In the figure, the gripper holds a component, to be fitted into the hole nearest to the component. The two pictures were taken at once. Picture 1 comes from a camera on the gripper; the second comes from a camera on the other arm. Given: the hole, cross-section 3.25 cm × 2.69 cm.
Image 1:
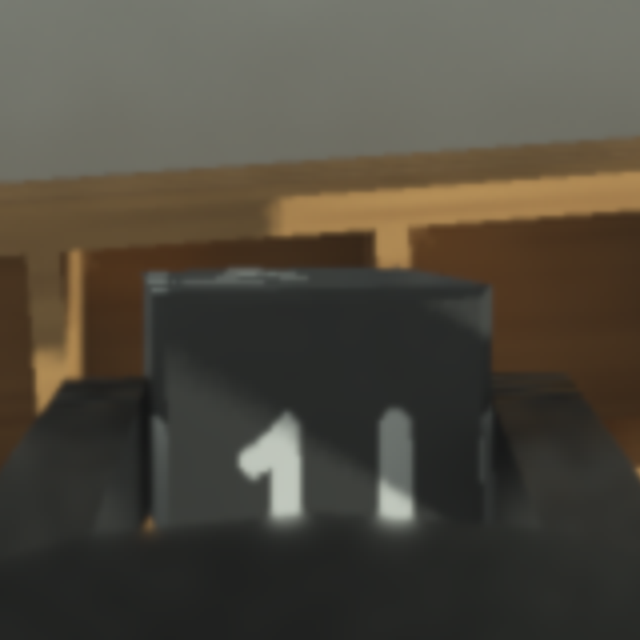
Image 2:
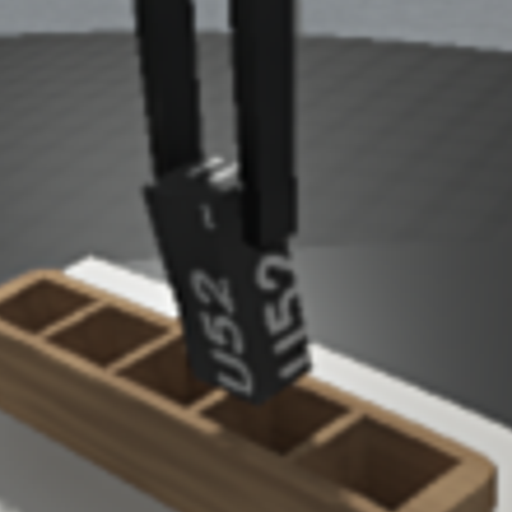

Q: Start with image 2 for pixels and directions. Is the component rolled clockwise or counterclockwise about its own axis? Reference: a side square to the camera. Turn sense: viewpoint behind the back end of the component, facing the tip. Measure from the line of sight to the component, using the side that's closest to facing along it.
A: counterclockwise
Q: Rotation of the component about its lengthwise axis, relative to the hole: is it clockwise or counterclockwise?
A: clockwise
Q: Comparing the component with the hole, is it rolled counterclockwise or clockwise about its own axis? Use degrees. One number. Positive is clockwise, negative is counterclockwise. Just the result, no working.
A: 3
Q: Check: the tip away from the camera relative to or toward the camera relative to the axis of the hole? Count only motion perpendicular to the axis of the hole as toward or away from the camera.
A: away
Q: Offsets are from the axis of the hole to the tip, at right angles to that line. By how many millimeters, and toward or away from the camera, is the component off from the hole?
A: 3 mm away from the camera.
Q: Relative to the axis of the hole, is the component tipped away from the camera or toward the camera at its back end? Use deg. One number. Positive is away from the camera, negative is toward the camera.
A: 0
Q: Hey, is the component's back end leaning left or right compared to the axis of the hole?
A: left
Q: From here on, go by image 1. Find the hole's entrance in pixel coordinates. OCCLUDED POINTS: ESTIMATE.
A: x=227, y=370
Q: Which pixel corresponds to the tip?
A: x=272, y=369
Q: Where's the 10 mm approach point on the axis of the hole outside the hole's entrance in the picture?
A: x=226, y=386
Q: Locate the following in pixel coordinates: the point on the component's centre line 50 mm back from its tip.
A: x=317, y=413
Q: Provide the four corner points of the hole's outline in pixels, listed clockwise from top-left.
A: x=59, y=252, x=375, y=228, x=392, y=486, x=79, y=511
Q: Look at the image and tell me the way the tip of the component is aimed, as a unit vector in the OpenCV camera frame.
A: [-0.10, 0.04, 0.99]
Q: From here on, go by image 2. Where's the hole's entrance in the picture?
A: x=274, y=411
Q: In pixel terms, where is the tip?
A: x=254, y=376
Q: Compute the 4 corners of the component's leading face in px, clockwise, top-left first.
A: x=200, y=379, x=250, y=348, x=309, y=372, x=258, y=406
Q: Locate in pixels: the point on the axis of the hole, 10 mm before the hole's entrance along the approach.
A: x=270, y=379
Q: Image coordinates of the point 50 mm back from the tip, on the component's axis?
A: x=211, y=204
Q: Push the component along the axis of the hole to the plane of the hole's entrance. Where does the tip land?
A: x=258, y=407
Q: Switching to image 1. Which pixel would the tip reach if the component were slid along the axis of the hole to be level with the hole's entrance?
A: x=271, y=354
